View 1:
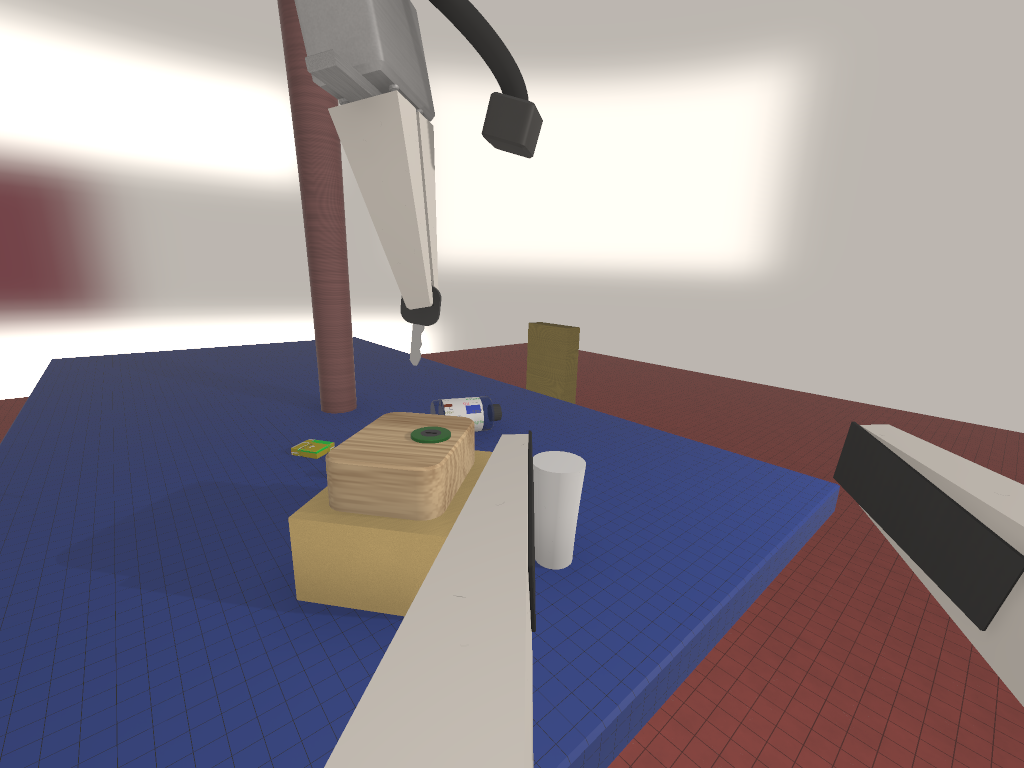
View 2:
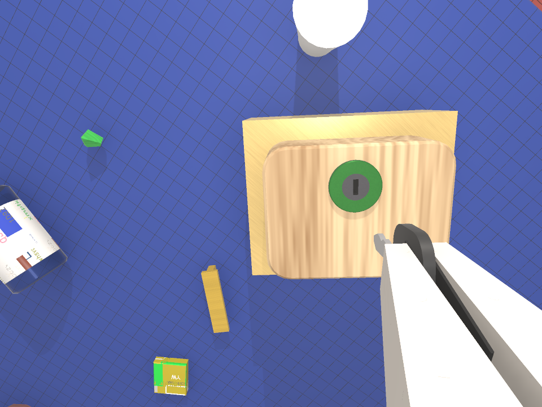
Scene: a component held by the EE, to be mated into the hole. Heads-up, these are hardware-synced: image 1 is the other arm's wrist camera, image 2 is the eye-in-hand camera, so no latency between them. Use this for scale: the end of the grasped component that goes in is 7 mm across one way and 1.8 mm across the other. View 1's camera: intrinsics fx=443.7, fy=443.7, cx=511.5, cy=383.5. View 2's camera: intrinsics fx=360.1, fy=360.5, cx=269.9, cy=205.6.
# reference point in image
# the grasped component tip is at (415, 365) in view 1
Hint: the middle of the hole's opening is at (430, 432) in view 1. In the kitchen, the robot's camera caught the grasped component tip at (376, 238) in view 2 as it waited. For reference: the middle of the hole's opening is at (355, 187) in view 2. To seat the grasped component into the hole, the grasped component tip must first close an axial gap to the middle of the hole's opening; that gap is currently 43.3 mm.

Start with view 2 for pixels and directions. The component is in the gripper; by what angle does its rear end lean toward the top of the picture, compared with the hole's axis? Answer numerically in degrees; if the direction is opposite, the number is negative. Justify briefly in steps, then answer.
Tip at (376, 238)
10 mm back along its center line: (383, 245)
If it were straight, that would be at (383, 248)
The difference has a component of 3.4 px toward the top of the picture
At about 2.76 px/mm, that's 3.4 / 2.76 = 1.2 mm
Its rear end leans asin(1.2 / 10) = 7° that way, so its tip points toward the bottom of the picture
Answer: 7
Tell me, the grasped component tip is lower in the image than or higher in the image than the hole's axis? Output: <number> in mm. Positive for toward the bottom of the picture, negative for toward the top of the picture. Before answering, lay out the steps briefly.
Tip at (376, 238), hole at (355, 187)
Gap along the axis ≈ 43.3 mm
Pushed straight in, it lands at (354, 206)
Its miss has a component of 19.2 px toward the bottom of the picture
Scale that way ≈ 2.03 px/mm
Offset = 19.2 / 2.03 = 9.5 mm
Answer: 9.5
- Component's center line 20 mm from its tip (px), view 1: (418, 333)
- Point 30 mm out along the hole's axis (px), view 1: (430, 387)
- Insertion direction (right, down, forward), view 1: [-0.03, 0.97, 0.24]
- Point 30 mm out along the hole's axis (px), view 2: (369, 203)
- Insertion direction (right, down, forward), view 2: [0.04, -0.27, 0.96]
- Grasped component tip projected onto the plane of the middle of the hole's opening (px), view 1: (416, 431)
